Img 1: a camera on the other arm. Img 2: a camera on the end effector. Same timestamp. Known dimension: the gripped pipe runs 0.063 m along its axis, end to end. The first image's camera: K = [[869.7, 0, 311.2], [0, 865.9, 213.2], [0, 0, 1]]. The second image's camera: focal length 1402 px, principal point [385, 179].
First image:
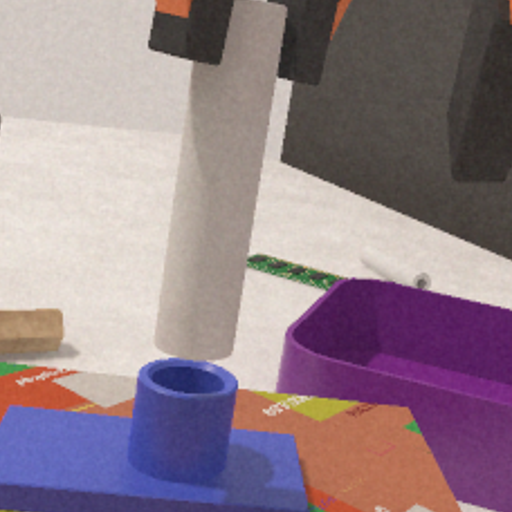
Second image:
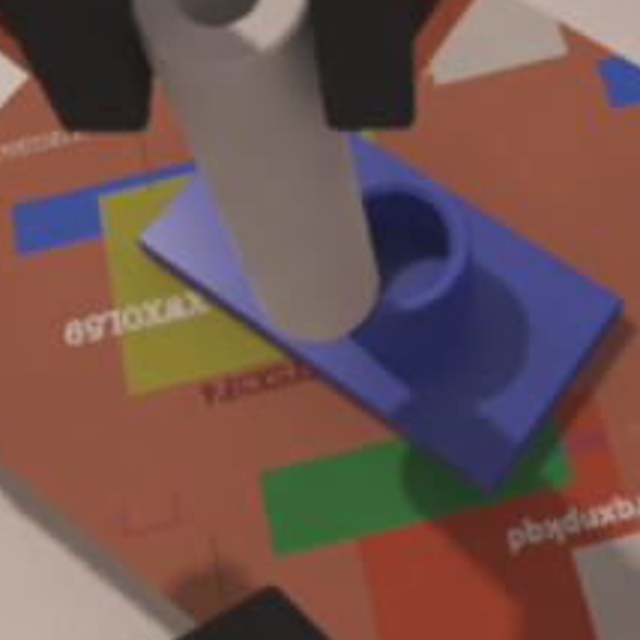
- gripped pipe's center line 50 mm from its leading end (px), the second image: [246, 70]
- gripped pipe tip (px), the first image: [193, 345]
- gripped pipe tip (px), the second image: [317, 283]
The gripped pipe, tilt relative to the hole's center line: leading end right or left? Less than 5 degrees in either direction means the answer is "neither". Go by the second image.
neither
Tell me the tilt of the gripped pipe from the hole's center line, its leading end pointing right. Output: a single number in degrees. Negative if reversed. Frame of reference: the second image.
0
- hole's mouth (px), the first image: [188, 376]
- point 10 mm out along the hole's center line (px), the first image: [195, 329]
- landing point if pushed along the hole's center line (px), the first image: [184, 403]
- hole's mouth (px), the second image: [392, 240]
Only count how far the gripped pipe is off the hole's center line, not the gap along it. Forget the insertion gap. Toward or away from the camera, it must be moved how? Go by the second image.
Away from the camera
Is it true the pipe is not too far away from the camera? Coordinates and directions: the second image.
Yes
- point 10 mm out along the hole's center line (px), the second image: [386, 207]
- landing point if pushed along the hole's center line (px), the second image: [328, 317]
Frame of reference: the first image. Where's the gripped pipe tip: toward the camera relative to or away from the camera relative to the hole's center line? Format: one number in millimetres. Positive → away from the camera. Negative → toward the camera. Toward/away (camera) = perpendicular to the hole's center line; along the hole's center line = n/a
-13.2
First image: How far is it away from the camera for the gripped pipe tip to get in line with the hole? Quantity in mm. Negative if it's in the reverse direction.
13.2
